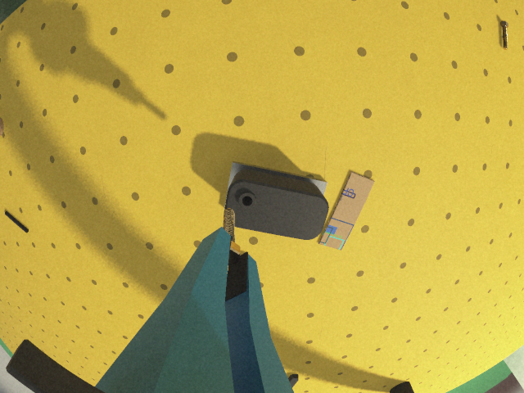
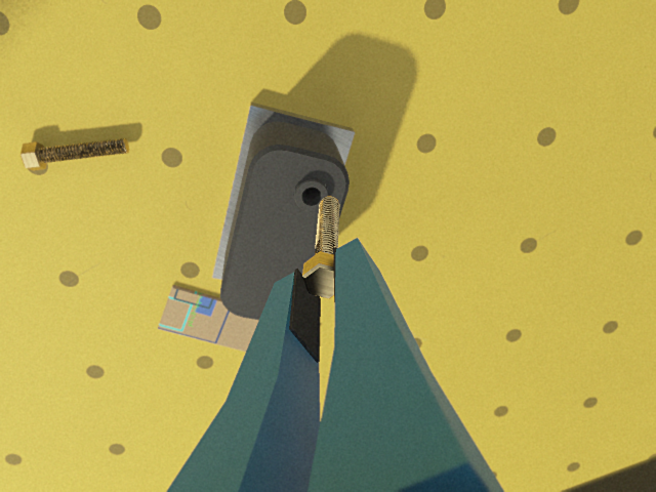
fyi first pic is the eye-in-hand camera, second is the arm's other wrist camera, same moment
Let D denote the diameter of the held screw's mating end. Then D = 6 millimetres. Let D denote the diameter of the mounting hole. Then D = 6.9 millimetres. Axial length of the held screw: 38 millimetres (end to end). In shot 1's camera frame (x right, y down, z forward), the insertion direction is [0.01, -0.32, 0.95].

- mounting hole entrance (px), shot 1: (247, 201)
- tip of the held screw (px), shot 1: (229, 212)
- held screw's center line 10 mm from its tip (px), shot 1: (228, 222)
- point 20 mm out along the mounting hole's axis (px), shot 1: (244, 212)
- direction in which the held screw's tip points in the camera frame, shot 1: [-0.11, -0.45, 0.89]
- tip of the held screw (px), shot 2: (329, 204)
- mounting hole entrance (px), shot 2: (311, 196)
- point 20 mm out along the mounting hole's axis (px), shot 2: (316, 221)
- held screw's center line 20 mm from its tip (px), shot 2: (327, 242)
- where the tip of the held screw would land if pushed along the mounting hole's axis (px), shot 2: (321, 174)
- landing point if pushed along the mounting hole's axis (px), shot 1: (234, 197)

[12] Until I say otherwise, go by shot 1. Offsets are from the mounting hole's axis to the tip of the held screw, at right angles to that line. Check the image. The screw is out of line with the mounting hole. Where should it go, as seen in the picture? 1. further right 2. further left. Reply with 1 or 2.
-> 1

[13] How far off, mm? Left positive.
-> 8.7 mm

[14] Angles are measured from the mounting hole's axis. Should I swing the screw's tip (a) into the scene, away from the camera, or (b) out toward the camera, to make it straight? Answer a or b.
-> a

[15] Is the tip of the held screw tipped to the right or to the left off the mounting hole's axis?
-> left

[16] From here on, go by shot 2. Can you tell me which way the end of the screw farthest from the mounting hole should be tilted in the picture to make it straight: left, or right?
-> Right

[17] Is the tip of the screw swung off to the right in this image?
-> Yes.

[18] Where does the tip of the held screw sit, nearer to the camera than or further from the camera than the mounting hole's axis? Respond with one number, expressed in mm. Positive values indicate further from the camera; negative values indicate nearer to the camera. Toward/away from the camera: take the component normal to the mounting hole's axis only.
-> -7.1

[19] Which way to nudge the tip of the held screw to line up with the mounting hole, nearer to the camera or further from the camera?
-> further
